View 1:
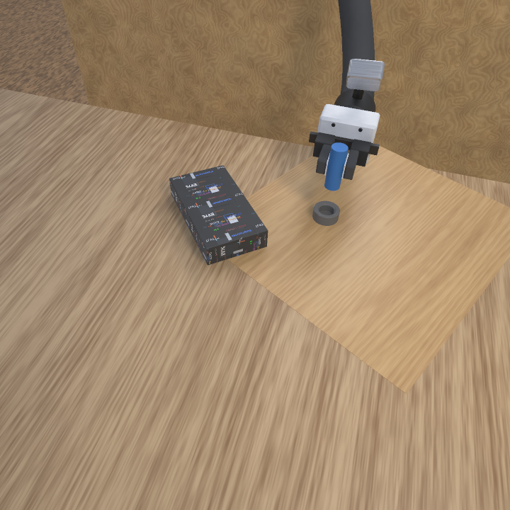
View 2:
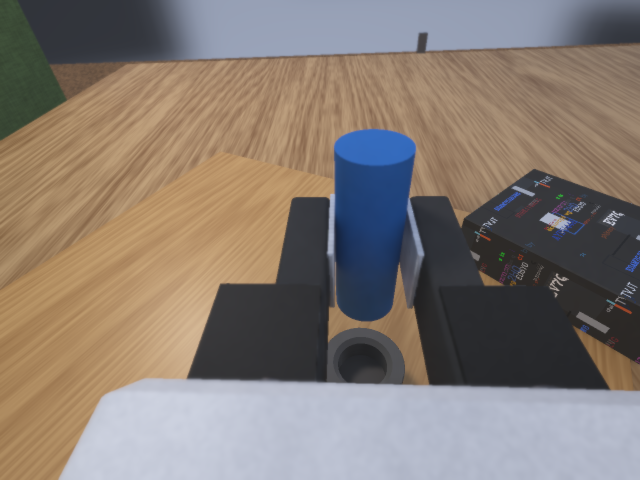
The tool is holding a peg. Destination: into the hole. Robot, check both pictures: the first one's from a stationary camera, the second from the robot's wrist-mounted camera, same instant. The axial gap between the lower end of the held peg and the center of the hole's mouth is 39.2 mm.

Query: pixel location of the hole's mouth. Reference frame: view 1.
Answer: (326,209)
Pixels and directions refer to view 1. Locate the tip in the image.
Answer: (332,185)
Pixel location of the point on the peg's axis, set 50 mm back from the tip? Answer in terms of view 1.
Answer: (338,151)
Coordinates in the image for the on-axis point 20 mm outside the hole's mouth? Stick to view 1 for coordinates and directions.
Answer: (329,197)
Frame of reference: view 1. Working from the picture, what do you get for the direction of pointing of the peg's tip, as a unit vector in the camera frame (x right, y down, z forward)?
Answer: [-0.03, 0.68, 0.73]
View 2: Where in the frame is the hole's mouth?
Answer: (362,362)
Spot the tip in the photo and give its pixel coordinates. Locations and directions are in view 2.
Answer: (364,298)
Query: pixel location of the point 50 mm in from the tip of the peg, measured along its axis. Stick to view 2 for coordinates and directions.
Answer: (373,167)
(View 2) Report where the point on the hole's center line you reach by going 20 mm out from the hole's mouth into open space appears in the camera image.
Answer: (364,333)
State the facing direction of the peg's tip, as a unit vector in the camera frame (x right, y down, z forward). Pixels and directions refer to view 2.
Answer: [0.04, 0.76, 0.65]
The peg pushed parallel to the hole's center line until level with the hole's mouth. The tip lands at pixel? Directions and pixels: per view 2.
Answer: (360,359)
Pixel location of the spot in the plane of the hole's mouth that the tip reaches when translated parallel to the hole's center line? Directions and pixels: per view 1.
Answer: (327,209)
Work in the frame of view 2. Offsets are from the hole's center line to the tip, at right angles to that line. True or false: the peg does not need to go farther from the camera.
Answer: True
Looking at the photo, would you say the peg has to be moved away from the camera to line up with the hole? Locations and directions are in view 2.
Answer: No
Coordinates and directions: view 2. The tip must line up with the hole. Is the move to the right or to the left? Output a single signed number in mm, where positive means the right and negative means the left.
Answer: 1
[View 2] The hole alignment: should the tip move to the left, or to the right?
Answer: right
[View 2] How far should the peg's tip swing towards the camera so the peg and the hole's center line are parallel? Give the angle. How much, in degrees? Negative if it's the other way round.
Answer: 0
